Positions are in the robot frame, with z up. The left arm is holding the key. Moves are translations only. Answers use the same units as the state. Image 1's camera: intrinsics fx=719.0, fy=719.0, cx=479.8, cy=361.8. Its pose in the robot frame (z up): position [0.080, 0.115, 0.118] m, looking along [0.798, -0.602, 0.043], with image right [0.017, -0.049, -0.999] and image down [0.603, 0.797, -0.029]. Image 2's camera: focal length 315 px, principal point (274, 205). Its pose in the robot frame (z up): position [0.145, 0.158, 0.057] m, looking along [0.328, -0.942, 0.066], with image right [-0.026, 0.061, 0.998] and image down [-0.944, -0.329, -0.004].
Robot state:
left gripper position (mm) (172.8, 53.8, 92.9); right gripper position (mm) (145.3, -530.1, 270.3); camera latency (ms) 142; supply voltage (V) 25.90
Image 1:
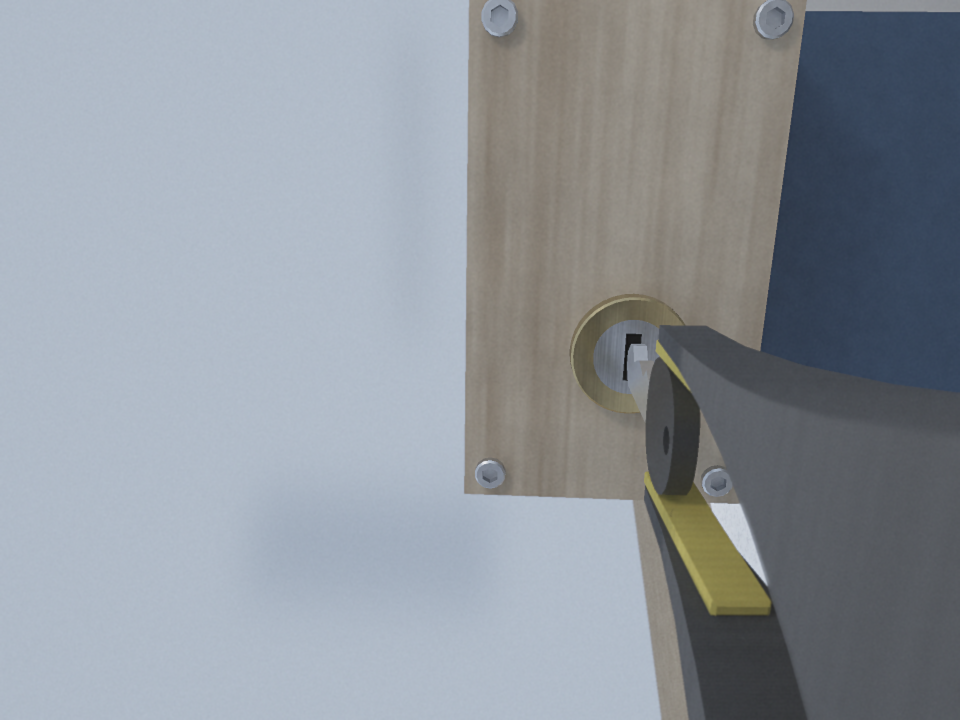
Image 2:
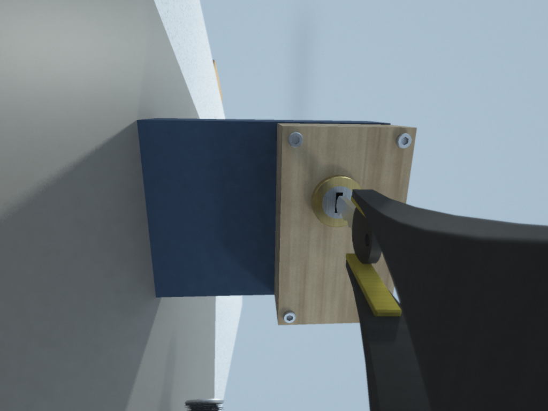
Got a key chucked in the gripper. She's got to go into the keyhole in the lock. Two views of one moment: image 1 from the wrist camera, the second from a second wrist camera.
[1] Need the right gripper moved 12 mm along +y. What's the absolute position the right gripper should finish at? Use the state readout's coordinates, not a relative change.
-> (145.3, -518.1, 270.3)
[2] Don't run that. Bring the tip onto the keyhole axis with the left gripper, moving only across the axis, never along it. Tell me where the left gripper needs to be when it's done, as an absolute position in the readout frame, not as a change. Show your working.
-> Now at (172.8, 53.8, 92.9)
Move by (0.1, 0.1, 0.2)
x: 172.8 + 0.1 = 172.9
y: 53.8 + 0.1 = 53.9
z: 92.9 + 0.2 = 93.1
Answer: (172.9, 53.9, 93.1)
